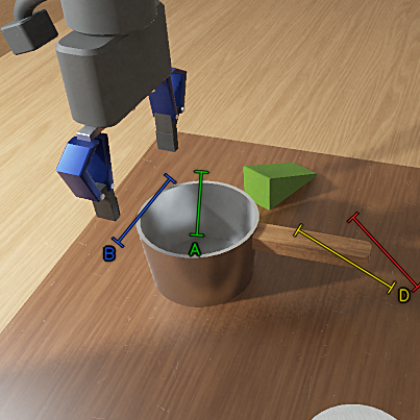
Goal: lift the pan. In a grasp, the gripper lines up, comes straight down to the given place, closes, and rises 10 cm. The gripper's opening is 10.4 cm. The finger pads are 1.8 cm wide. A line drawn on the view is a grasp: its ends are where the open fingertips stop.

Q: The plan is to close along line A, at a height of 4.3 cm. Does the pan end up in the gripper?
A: Yes
